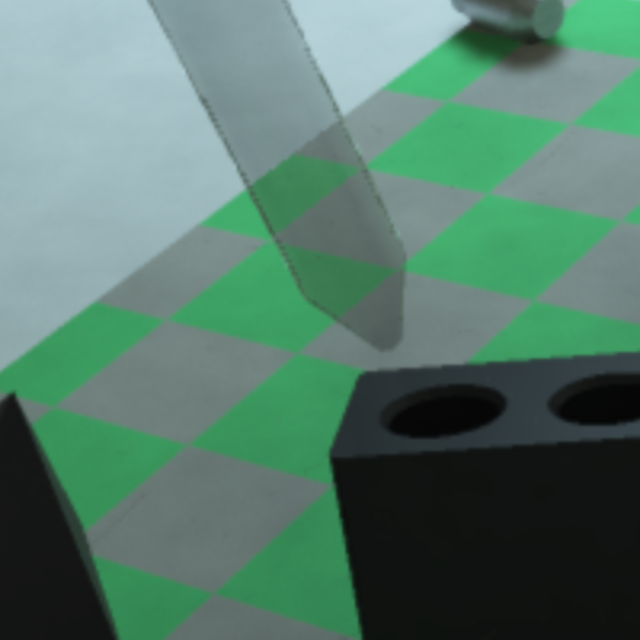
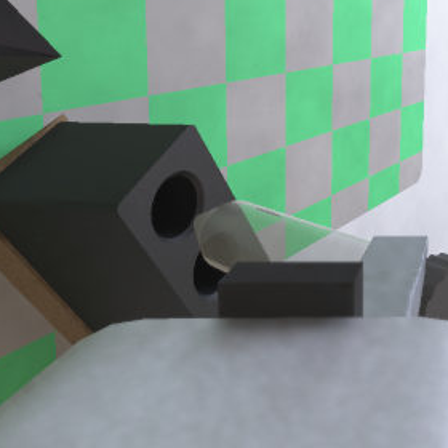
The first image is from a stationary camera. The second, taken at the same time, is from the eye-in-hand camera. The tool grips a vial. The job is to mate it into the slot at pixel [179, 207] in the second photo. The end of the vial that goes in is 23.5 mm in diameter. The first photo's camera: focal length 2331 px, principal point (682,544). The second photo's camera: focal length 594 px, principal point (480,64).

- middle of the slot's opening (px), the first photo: (443,410)
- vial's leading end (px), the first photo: (388,341)
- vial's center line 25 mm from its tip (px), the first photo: (345,255)
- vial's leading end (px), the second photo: (201,222)
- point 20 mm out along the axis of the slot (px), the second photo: (221,209)
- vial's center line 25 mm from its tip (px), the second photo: (238,236)
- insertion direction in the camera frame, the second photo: [-0.97, 0.01, 0.26]
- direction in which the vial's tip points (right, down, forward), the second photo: [-0.80, -0.04, 0.60]
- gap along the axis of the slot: 22.4 mm
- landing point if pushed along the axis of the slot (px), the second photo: (151,218)
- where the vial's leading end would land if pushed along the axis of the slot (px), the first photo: (403,435)
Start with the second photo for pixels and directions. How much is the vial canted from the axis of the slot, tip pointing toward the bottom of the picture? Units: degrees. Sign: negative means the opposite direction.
-9
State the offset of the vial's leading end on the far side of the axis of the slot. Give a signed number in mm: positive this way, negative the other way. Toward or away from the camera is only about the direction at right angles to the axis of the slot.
-13.2
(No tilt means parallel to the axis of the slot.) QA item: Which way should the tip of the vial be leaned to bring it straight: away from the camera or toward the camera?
The tip should be leaned 20° toward the camera.
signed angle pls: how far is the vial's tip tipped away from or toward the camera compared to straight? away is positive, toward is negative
+20°
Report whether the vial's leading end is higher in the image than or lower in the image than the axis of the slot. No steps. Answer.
lower
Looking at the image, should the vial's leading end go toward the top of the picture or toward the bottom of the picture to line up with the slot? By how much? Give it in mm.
up, 5.0 mm
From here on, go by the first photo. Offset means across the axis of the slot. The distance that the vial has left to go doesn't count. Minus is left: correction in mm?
9.4 mm
